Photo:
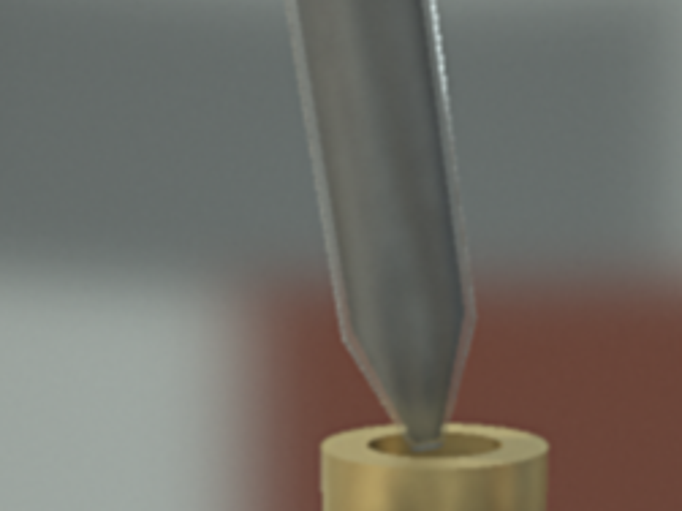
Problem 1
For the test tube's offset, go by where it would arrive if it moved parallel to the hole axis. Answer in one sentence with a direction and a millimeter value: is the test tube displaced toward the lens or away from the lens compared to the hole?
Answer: It is displaced 3.4 mm toward the lens.

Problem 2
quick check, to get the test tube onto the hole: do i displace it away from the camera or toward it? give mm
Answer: away from the camera, 3.4 mm

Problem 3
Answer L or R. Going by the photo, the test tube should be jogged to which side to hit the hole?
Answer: R

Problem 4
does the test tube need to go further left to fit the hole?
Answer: no

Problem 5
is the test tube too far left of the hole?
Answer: yes

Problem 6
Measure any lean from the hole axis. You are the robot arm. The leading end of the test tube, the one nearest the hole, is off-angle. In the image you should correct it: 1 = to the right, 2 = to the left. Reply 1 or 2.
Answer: 2
